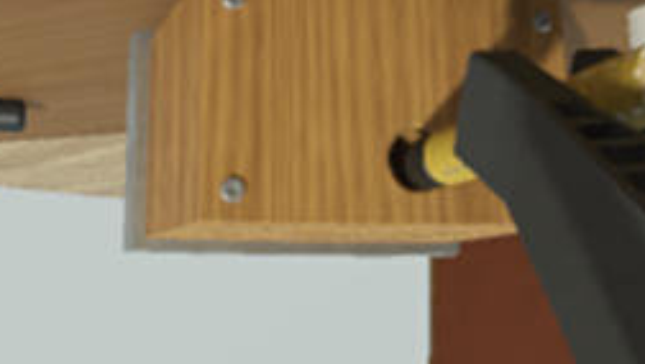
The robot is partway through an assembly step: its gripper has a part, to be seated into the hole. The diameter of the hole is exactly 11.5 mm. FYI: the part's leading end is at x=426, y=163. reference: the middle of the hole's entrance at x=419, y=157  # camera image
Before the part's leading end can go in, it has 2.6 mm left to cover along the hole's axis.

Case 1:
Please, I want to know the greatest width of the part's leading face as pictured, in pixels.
43

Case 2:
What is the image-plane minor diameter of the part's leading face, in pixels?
38

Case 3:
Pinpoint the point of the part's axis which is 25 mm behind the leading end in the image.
x=492, y=141

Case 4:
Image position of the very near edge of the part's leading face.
x=408, y=169

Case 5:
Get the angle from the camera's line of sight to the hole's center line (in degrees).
26

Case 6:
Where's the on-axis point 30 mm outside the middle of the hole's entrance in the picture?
x=496, y=131

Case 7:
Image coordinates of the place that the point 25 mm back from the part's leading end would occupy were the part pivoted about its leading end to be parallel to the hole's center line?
x=491, y=142

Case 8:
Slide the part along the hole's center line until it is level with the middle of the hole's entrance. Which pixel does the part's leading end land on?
x=420, y=165
